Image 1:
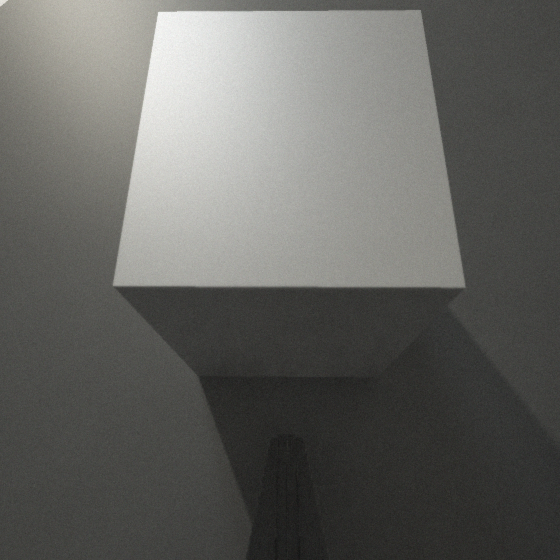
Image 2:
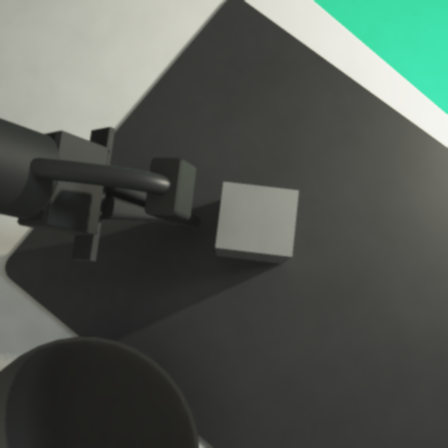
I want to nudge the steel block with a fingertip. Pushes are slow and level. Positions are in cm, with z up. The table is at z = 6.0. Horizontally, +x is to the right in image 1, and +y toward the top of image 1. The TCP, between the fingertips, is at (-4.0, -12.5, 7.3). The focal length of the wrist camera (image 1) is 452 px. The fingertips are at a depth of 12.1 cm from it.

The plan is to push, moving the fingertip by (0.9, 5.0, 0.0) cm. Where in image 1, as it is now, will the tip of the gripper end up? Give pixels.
(315, 289)

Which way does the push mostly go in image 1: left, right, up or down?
up

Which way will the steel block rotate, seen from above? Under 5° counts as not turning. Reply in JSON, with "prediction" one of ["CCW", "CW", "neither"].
{"prediction": "CCW"}
